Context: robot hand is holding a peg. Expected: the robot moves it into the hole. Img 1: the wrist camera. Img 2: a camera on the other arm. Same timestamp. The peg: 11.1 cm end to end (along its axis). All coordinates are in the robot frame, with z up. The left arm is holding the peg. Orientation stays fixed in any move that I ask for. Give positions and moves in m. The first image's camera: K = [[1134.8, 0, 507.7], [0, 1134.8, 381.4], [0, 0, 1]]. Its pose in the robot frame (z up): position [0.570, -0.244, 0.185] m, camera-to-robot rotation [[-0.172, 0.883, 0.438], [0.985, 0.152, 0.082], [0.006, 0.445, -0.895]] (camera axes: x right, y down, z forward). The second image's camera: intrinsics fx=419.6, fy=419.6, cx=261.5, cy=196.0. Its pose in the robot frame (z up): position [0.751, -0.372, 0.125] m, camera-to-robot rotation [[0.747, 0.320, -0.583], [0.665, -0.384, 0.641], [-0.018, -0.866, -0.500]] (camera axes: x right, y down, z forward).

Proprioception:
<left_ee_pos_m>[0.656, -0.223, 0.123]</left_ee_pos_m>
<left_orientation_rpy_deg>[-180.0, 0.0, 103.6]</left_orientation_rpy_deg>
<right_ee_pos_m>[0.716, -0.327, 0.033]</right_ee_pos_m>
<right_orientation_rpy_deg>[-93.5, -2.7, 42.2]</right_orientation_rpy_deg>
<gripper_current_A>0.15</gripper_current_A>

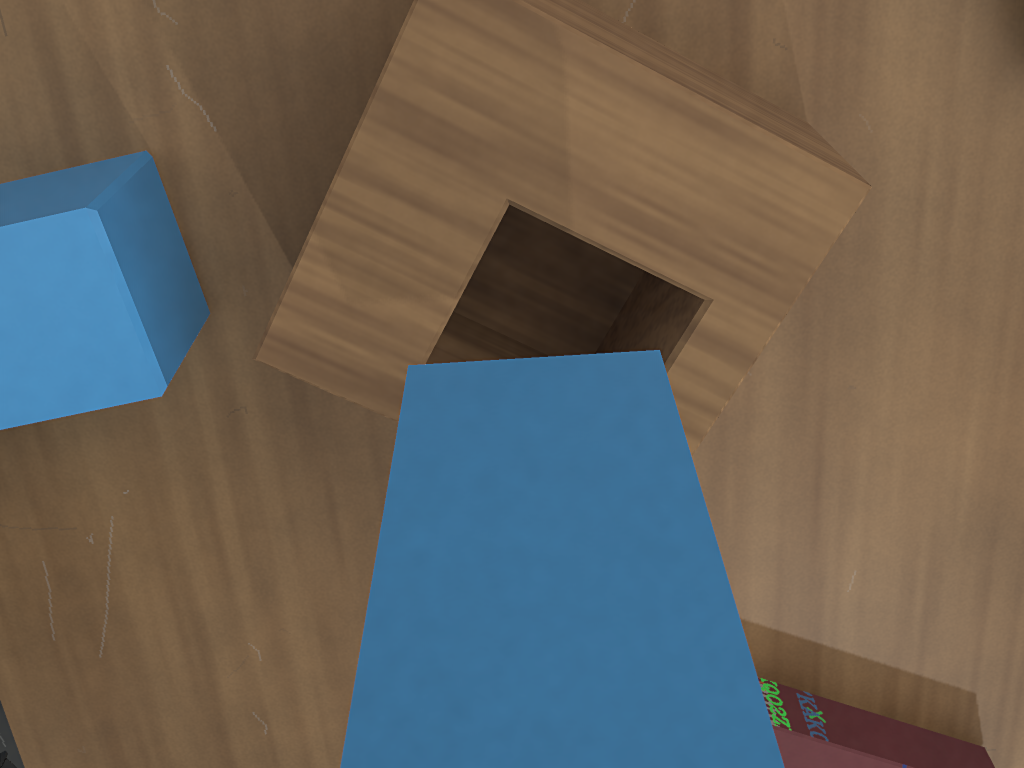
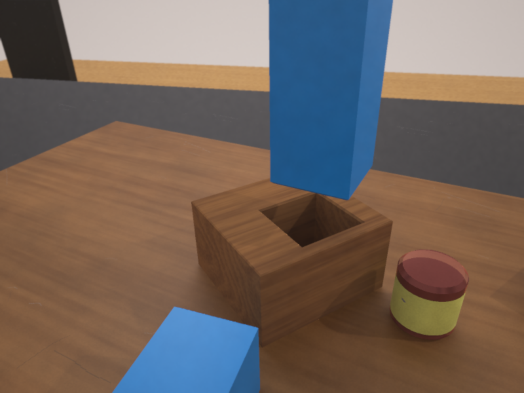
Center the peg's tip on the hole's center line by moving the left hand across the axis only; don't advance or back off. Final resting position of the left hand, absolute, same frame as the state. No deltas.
[0.648, -0.221, 0.123]
